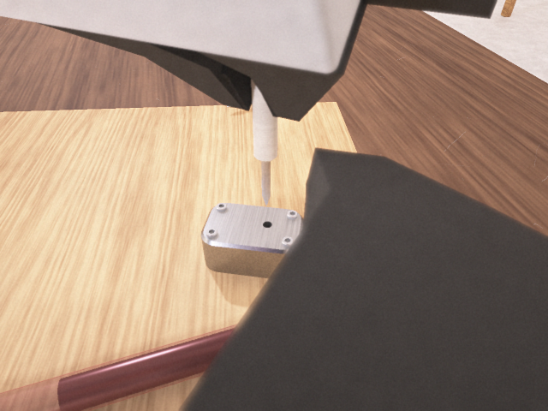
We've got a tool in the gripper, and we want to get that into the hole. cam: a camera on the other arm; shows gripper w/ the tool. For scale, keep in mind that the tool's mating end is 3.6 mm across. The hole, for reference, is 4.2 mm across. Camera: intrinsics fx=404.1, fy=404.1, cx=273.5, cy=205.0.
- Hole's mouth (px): (267, 224)
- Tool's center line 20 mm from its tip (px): (265, 166)
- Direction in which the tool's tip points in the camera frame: [0.00, 0.75, 0.66]
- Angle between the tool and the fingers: 36 degrees
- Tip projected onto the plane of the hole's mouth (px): (266, 225)
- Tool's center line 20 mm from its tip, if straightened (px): (266, 166)
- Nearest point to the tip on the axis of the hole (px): (267, 203)
